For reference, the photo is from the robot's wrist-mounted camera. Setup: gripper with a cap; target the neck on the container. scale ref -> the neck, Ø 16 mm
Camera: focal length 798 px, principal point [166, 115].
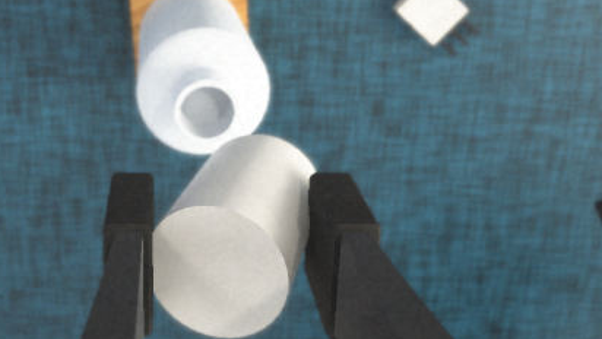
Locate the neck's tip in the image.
[207, 112]

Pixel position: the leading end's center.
[260, 190]

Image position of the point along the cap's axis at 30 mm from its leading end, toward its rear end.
[216, 269]

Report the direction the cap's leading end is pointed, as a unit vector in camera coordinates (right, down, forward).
[0.33, -0.32, 0.89]

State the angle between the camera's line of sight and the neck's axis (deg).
19°

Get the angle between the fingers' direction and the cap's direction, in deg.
19°

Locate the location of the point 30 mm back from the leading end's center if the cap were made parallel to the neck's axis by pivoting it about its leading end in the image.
[287, 271]

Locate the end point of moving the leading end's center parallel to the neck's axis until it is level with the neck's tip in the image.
[236, 116]

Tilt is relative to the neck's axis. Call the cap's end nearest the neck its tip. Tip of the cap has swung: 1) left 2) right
2

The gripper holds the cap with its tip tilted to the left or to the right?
The tip is tilted to the right.

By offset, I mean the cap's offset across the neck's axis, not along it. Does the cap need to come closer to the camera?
Yes.

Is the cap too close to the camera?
No.
